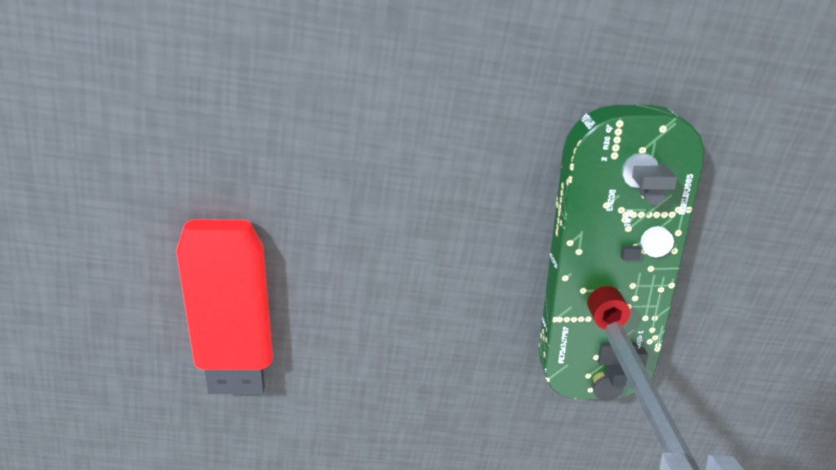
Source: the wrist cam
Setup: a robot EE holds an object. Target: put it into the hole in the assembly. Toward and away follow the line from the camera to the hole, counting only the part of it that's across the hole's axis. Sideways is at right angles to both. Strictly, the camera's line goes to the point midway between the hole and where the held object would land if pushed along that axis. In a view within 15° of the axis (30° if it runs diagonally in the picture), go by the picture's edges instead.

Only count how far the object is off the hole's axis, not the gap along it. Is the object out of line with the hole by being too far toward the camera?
No
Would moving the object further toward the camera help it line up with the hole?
Yes
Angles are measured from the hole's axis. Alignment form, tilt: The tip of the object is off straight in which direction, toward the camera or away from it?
The tip is off straight by 7° toward the camera.
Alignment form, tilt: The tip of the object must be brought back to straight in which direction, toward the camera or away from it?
The tip must be brought back 7° away from the camera.
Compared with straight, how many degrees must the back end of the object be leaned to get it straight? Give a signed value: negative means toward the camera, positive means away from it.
-7°
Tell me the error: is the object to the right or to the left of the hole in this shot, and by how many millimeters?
To the left, 1 millimeter
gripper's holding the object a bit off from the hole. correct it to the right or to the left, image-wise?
to the right
